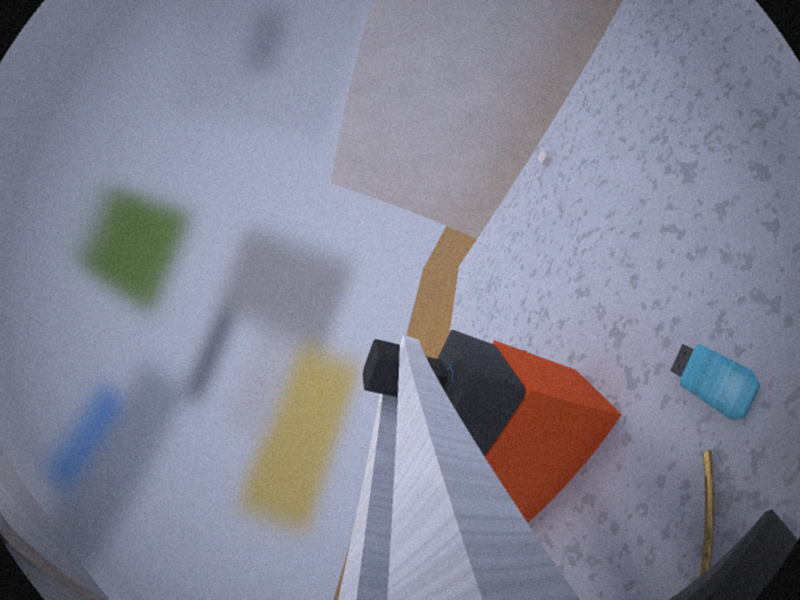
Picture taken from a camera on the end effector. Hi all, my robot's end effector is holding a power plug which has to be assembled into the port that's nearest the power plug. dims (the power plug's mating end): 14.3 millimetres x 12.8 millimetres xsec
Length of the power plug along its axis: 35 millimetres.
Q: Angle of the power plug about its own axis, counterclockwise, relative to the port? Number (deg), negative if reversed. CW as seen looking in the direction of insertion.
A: 0.0
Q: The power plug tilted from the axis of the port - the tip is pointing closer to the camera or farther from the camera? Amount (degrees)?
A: farther, 9.4°
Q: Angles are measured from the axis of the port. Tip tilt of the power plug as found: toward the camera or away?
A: As found, the tip is tilted 9.4° away from the camera.
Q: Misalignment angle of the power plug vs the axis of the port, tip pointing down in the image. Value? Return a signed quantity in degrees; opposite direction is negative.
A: -6.2
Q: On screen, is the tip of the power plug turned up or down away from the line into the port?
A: up
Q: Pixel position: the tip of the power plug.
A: (440, 378)
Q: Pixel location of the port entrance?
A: (445, 383)
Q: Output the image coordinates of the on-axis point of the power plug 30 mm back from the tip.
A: (380, 366)
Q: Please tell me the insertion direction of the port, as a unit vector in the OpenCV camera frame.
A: [0.93, 0.35, 0.09]
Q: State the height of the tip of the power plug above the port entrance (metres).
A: 0.0034 m
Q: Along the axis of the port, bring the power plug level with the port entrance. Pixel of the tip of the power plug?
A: (446, 380)
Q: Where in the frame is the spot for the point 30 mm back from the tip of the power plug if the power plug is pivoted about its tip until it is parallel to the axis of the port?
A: (380, 359)
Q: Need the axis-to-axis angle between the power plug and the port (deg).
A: 11.3°
